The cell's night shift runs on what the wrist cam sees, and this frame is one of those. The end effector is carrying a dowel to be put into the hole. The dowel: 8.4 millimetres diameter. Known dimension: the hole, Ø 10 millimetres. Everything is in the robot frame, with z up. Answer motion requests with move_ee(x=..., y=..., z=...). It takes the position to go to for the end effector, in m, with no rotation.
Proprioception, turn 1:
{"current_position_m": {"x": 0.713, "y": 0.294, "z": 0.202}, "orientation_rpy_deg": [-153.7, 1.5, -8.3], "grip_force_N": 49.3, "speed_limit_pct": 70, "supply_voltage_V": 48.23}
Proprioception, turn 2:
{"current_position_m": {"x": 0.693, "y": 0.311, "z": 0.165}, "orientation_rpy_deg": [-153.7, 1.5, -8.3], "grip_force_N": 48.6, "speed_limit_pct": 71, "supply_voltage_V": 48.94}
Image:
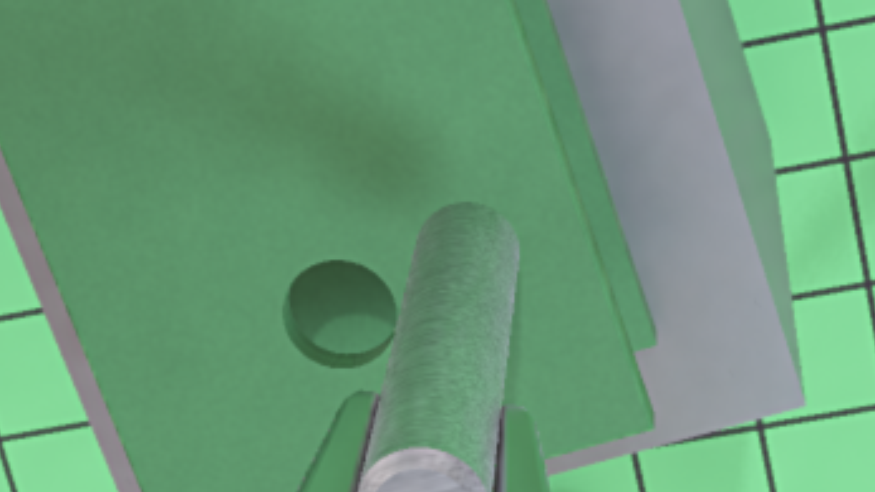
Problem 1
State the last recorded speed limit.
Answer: 71%

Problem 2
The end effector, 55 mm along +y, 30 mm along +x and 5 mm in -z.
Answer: move_ee(x=0.723, y=0.366, z=0.160)

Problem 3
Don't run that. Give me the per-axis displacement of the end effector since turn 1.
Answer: {"x": -0.020, "y": 0.017, "z": -0.037}

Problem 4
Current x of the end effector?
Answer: 0.693 m
